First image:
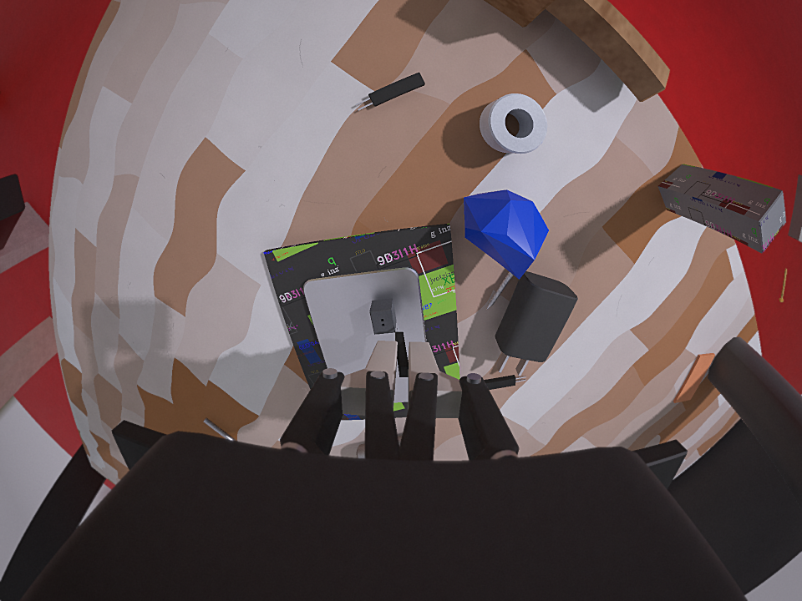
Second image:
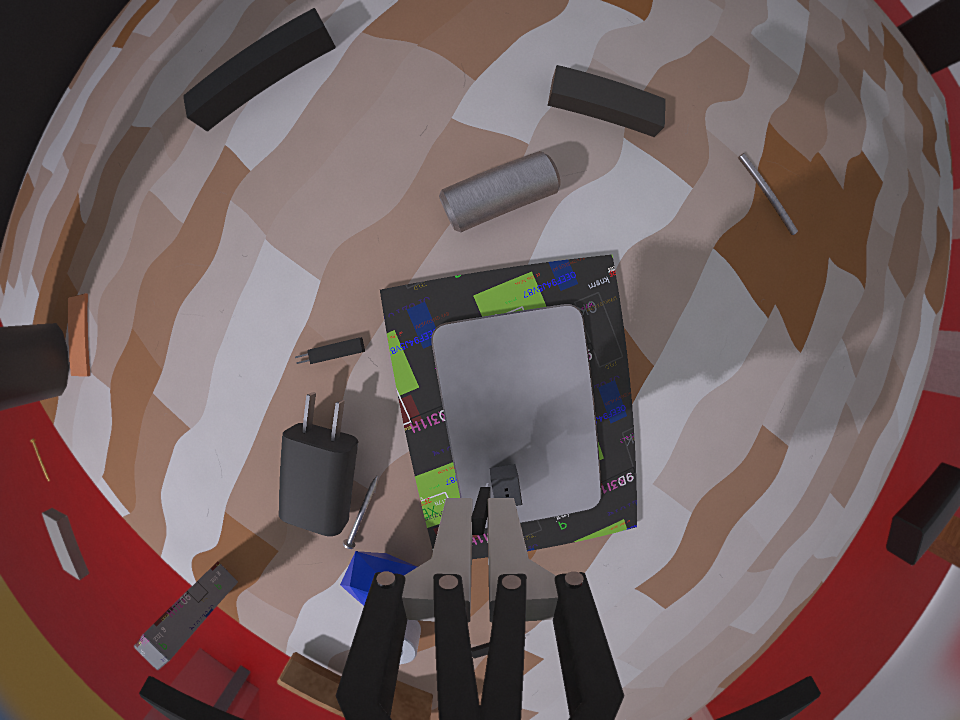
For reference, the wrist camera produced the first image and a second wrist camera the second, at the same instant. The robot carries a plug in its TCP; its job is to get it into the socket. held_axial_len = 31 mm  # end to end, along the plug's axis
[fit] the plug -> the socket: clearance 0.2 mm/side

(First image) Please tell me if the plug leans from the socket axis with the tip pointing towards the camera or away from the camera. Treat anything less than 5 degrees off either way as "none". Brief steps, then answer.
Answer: Tip at (397, 328)
30 mm back along its center line: (403, 370)
If it were straight, that would be at (394, 368)
The difference has a component of 1.0 px away from the camera
At about 1.95 px/mm, that's 1.0 / 1.95 = 0.5 mm
Its tail end leans asin(0.5 / 30) = 1° that way, so its tip points towards the camera
So: none
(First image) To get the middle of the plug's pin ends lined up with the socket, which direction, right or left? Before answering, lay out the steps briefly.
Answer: Tip at (397, 328), socket at (382, 322)
Gap along the axis ≈ 0.2 mm
Pushed straight in, it lands at (397, 328)
Its miss has a component of 15.8 px right
Scale that way ≈ 2.12 px/mm
Offset = 15.8 / 2.12 = 7.5 mm
So: Left
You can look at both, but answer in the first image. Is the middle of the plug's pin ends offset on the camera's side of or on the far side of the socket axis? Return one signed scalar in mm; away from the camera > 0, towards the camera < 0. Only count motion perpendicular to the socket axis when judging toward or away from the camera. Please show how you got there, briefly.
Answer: The first image: tip at (397, 328), socket at (382, 322)
The second image: tip at (487, 486), socket at (506, 492)
Let g be the gap along the axis, d the offset away from the first image's camera, and s the offset to the right in the first image
s ≈ 7.4 mm
In the first image it looks 1.6 mm out along the axis: 0.52 g + 0.85 d - 0.04 s = 1.6
In the second image it looks -3.4 mm out along the axis: 0.43 g - 0.87 d - 0.23 s = -3.4
Solving: g = 0.3 mm, d = 2.1 mm
So: 2.1
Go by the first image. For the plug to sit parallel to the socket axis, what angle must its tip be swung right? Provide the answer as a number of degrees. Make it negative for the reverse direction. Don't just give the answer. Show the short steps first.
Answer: Tip at (397, 328)
30 mm back along its center line: (403, 370)
If it were straight, that would be at (394, 368)
The difference has a component of 9.1 px right
At about 2.53 px/mm, that's 9.1 / 2.53 = 3.6 mm
Its tail end leans asin(3.6 / 30) = 7° that way, so its tip points left
So: 7
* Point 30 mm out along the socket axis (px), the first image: (376, 361)
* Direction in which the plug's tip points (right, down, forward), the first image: [-0.09, -0.48, 0.87]
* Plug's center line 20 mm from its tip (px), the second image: (481, 510)
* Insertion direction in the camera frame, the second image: [0.00, -0.09, 1.00]
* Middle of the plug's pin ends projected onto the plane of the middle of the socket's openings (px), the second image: (487, 486)
